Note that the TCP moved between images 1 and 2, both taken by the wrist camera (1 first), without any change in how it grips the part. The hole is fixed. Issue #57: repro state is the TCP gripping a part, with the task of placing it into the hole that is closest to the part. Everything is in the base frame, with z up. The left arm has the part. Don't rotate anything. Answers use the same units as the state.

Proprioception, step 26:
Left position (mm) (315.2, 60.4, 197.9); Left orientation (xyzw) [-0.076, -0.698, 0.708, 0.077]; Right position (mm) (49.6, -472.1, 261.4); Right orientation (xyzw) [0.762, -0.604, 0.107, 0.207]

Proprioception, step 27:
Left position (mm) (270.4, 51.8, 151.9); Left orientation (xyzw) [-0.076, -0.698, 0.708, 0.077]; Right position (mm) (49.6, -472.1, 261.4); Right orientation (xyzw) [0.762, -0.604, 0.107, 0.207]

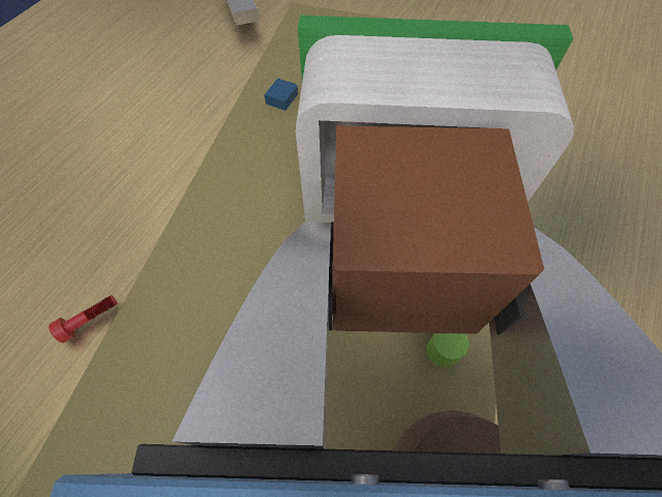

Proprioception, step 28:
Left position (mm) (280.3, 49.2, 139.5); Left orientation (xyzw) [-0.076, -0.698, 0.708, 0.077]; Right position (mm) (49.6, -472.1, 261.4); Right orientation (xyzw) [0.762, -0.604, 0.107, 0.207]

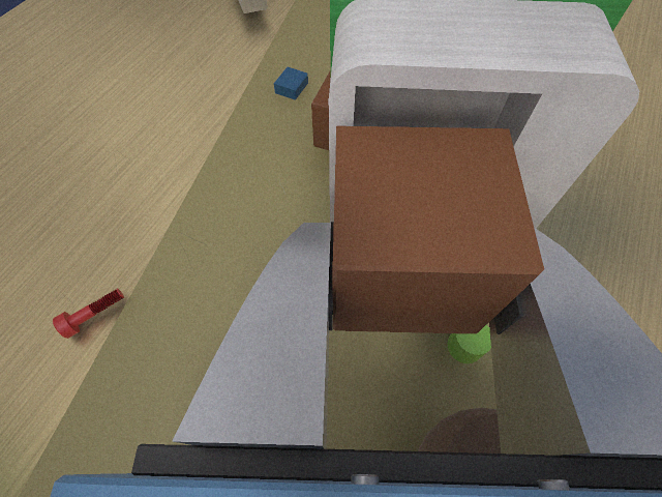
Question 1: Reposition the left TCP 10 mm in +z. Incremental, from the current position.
(0.0, 0.0, 10.0)
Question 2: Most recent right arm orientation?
[0.762, -0.604, 0.107, 0.207]
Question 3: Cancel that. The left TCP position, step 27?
(270.4, 51.8, 151.9)
